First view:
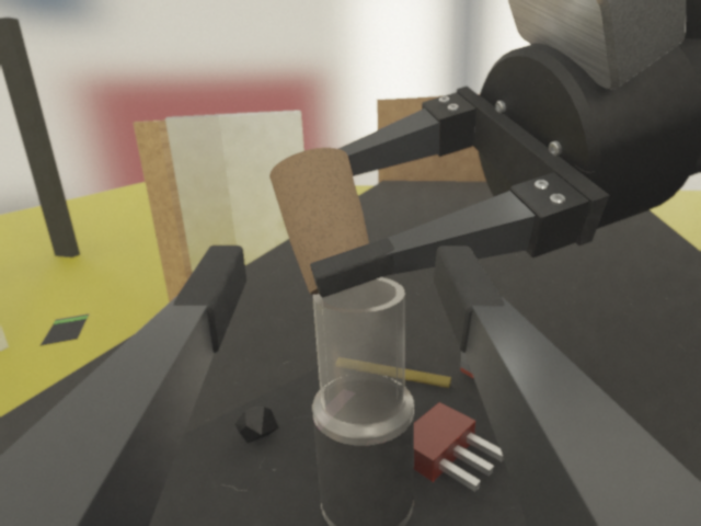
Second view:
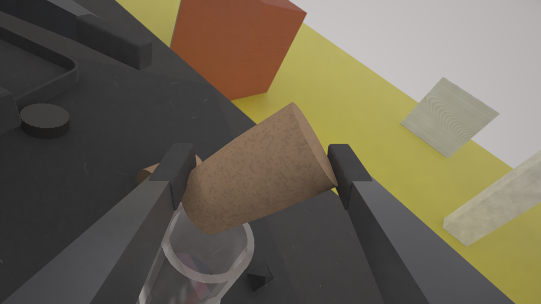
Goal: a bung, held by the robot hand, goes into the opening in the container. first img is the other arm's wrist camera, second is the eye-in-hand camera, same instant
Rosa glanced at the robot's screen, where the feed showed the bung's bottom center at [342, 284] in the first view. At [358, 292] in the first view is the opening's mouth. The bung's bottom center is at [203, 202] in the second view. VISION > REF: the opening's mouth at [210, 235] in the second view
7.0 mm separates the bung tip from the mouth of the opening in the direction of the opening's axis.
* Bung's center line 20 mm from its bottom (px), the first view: [327, 232]
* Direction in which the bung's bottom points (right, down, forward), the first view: [0.28, 0.94, -0.18]
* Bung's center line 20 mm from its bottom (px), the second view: [248, 178]
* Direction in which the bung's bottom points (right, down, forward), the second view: [-0.84, 0.46, 0.28]
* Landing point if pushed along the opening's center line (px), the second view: [198, 213]
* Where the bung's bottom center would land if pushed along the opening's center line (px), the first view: [343, 302]
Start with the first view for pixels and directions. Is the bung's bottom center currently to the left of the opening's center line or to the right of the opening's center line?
Left
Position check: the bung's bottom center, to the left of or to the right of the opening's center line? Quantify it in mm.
Left, 6 mm
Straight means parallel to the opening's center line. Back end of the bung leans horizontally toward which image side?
Left
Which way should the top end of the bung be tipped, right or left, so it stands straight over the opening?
It should be tipped right.
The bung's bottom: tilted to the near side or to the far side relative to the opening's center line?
Near side
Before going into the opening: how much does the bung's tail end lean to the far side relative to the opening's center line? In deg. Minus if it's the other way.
30
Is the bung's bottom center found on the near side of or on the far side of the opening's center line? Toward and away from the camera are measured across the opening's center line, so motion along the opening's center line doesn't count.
Near side
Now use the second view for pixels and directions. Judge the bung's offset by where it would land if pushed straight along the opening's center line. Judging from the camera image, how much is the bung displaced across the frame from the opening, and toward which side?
8 mm toward the left
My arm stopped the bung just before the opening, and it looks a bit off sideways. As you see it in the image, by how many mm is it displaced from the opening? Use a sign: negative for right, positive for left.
+8 mm
